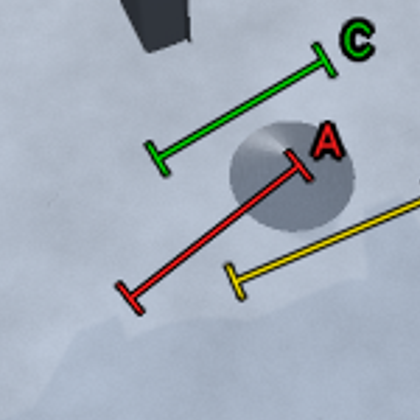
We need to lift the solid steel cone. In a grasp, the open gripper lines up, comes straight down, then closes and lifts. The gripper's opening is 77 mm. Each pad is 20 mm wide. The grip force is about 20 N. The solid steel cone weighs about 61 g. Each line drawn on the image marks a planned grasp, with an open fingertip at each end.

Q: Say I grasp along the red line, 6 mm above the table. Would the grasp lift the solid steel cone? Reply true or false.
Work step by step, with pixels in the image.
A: Open fingertips: (129, 298) and (299, 165)
Way in: a finger hits the solid steel cone at (297, 154).
Answer: false
